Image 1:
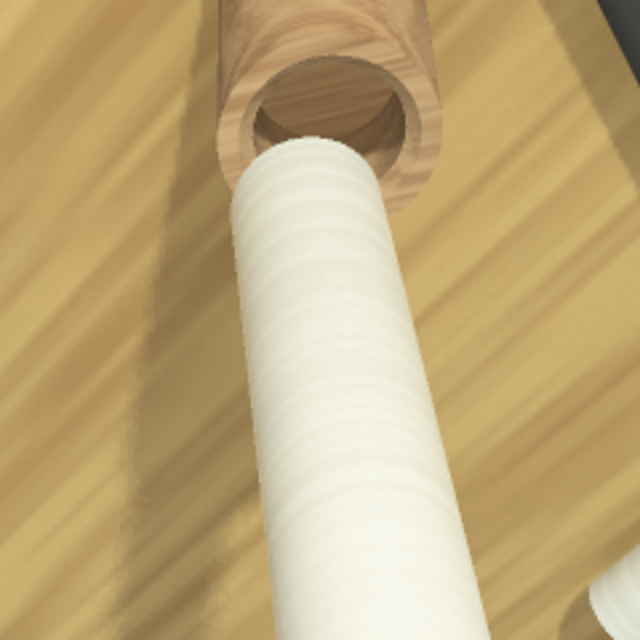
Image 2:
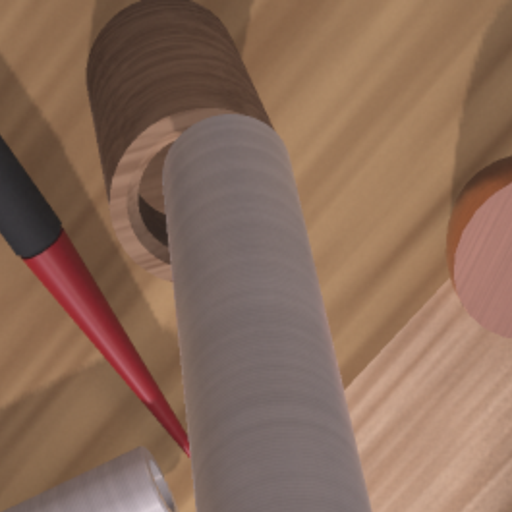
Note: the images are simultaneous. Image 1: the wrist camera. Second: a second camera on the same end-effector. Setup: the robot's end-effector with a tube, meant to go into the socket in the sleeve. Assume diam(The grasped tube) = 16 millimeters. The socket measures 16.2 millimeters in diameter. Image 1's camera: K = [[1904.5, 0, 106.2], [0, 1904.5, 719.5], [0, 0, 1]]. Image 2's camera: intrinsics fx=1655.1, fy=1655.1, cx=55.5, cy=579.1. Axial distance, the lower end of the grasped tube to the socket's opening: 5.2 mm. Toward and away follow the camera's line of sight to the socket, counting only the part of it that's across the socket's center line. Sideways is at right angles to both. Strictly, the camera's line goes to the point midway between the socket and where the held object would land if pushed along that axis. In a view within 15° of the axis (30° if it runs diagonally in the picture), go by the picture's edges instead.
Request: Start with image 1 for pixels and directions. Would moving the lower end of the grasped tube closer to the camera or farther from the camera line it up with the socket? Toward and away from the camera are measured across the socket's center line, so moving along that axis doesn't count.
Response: Closer
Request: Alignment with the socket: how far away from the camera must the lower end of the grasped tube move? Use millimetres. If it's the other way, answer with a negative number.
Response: -4.8
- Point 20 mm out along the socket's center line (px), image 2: (221, 260)
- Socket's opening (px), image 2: (201, 199)
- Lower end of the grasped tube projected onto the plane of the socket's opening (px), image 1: (304, 182)
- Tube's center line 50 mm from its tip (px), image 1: (351, 469)
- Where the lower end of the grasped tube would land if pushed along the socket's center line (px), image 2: (221, 160)
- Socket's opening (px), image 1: (329, 140)
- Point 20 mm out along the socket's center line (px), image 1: (336, 247)
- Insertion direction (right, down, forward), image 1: [0.04, -0.74, 0.68]
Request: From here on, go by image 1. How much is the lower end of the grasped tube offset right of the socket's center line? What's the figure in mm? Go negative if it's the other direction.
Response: -2.9
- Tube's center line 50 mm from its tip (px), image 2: (264, 404)
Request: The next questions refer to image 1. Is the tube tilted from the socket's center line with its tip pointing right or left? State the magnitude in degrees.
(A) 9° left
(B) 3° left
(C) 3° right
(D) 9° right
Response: B
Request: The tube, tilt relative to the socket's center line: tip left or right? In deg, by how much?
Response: Left, 3°
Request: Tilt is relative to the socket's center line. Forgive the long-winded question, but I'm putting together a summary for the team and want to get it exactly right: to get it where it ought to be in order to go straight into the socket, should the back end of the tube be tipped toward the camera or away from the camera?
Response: Away
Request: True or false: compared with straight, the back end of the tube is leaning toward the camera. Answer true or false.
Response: true
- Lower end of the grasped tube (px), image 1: (305, 209)
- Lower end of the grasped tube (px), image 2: (226, 174)
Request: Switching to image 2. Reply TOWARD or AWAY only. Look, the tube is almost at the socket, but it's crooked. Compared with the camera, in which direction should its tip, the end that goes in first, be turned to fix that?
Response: AWAY
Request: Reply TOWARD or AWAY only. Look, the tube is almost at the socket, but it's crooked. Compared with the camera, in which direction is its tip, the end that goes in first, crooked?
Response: TOWARD
